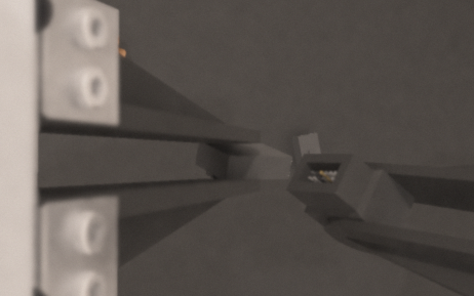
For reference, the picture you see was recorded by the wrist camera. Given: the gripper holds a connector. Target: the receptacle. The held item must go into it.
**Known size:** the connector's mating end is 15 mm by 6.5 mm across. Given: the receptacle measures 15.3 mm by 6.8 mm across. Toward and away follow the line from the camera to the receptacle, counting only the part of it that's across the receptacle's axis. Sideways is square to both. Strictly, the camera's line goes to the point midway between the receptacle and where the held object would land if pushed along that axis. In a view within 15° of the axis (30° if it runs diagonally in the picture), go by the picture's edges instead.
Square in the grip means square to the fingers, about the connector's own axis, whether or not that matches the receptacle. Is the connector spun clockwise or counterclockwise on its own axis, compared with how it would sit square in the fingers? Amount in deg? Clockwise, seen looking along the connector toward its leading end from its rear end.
Clockwise, 15 degrees
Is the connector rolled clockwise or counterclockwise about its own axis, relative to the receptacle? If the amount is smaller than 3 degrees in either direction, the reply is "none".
Clockwise
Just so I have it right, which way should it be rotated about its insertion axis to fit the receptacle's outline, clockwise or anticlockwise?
Anticlockwise
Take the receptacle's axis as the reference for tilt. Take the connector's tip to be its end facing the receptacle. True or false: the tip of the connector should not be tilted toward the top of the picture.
True
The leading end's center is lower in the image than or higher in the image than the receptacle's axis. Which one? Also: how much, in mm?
Lower, 5 mm
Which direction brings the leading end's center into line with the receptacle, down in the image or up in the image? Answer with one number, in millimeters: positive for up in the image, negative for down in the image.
5
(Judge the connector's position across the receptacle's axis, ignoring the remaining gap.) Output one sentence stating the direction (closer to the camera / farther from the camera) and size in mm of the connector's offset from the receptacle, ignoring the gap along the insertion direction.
The connector is 2 mm farther from the camera.
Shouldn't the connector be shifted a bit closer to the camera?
Yes
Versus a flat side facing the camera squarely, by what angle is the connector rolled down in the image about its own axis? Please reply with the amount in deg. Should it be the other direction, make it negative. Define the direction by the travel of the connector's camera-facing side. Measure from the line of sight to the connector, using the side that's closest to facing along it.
15
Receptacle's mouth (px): [318, 172]
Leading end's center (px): [275, 160]
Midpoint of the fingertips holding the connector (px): [239, 161]
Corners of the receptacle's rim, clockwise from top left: [306, 162], [341, 162], [331, 183], [297, 181]
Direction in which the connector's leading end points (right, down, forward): [0.85, 0.01, 0.53]
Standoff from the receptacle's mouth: 13 mm
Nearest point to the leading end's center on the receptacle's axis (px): [289, 148]
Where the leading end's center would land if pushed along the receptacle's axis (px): [304, 184]
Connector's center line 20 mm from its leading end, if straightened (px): [226, 121]
